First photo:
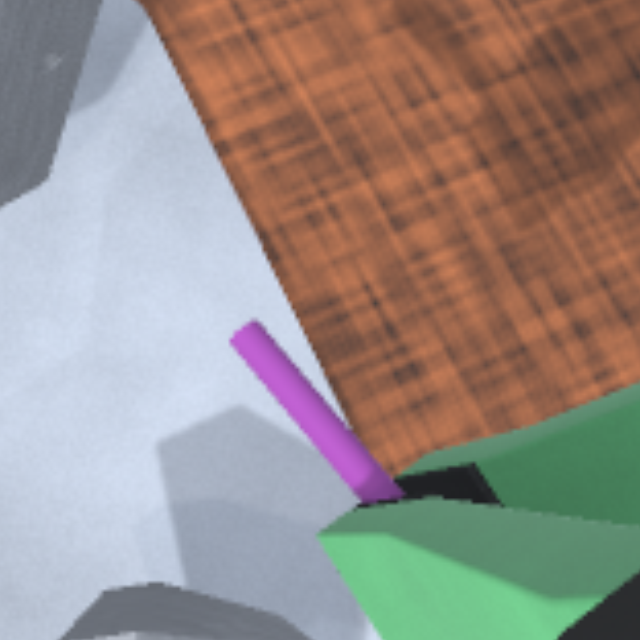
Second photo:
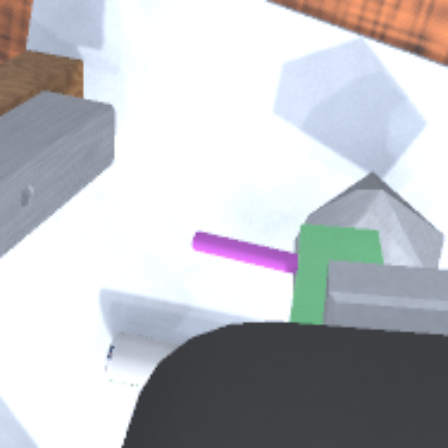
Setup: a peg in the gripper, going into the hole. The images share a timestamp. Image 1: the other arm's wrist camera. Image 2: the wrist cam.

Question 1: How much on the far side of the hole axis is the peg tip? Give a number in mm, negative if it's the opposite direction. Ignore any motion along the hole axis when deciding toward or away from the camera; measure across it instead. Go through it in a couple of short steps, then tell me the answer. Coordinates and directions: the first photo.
The first photo: tip at (243, 331), hole at (49, 63)
The second photo: tip at (196, 240), hole at (26, 196)
Let g be the gap along the axis, d the offset away from the first photo's camera, and s the offset to the right in the first photo
s ≈ 1.0 mm
In the first photo it looks 42.5 mm out along the axis: 0.95 g + 0.31 d = 42.5
In the second photo it looks 1.4 mm across the axis (down is positive): -0.76 d - 0.65 s = 1.4
Solving: g = 45.6 mm, d = -2.7 mm
Final answer: -2.7
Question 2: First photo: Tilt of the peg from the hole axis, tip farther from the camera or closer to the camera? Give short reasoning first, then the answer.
If it were straight, the peg would be seen about 81° from end-on
It's seen about 76° from end-on
Its tail end leans 81 - 76 = 5° closer to the camera, so its tip points farther from the camera
Final answer: Farther
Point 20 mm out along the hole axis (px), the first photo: (129, 179)
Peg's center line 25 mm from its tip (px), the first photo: (375, 489)
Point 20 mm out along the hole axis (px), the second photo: (101, 213)
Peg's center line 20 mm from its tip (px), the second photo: (275, 259)
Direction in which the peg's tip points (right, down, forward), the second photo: [-0.92, -0.21, 0.32]
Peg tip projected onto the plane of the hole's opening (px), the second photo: (20, 200)
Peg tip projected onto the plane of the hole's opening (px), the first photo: (52, 54)
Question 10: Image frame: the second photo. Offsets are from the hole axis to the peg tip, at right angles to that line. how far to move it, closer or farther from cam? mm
farther, 2.5 mm
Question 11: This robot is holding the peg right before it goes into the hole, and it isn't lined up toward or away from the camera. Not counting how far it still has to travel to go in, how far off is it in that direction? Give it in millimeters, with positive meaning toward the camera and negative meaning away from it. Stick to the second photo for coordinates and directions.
+2.5 mm
